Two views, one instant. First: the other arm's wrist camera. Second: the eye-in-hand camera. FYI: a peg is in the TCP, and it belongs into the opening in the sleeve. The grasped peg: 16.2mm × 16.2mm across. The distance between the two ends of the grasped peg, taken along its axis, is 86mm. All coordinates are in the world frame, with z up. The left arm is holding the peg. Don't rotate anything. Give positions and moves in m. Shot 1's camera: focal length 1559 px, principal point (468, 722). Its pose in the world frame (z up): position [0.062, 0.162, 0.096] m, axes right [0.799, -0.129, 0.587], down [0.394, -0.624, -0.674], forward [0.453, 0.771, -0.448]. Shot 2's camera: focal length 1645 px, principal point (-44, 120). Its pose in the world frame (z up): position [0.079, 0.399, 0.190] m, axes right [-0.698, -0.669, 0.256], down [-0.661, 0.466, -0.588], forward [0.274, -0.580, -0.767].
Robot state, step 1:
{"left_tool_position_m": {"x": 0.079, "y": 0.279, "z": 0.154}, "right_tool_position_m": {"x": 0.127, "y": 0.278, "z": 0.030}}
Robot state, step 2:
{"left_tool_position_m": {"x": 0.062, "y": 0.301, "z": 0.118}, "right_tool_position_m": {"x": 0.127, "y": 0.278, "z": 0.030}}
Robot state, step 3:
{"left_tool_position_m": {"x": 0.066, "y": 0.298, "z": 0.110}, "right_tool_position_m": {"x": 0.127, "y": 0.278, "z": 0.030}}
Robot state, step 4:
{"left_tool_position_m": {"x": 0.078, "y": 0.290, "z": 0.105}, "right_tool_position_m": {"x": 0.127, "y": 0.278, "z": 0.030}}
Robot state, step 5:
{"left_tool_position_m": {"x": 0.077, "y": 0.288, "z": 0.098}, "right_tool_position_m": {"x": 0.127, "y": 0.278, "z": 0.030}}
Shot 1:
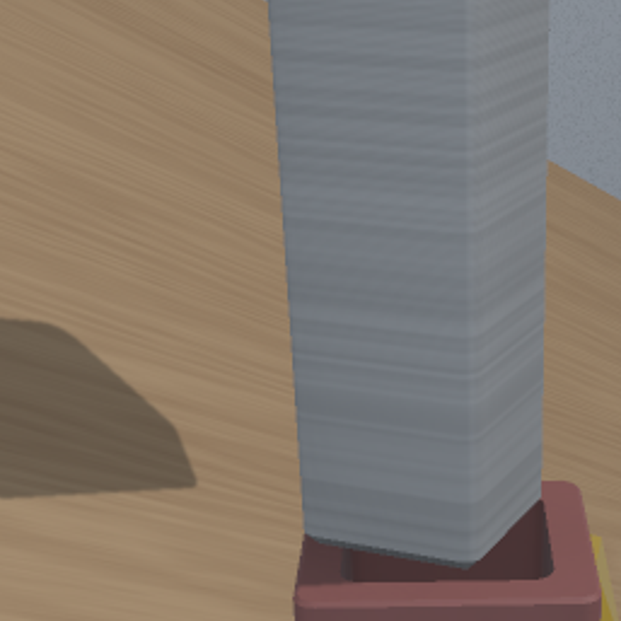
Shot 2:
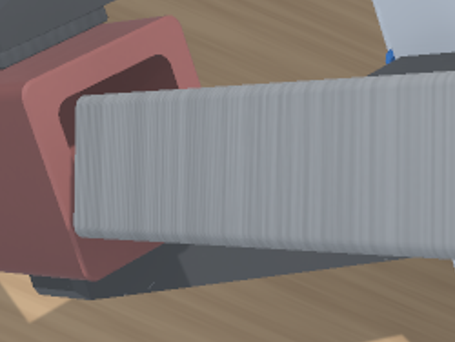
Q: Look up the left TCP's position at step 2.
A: {"x": 0.062, "y": 0.301, "z": 0.118}

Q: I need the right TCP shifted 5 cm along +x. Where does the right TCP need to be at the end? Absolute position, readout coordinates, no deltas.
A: {"x": 0.177, "y": 0.278, "z": 0.030}
